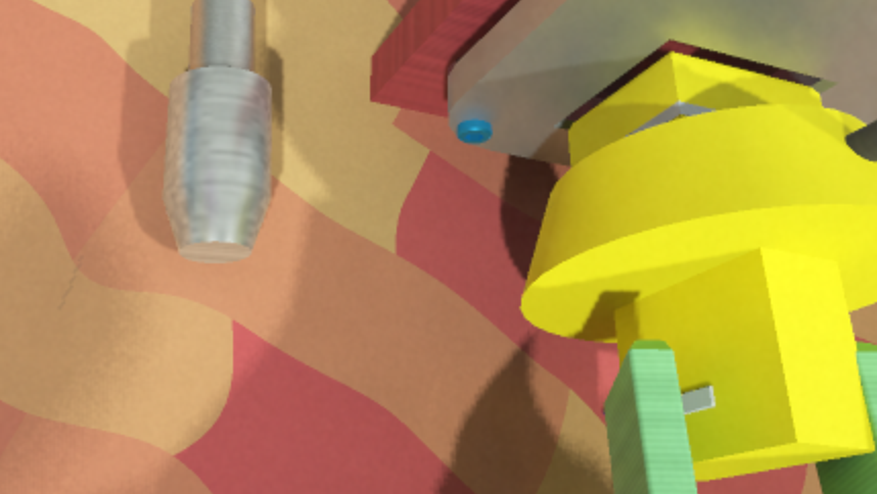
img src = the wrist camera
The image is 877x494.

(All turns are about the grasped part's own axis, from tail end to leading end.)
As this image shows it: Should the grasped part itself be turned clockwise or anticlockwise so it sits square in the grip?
Anticlockwise

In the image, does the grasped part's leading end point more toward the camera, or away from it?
Away
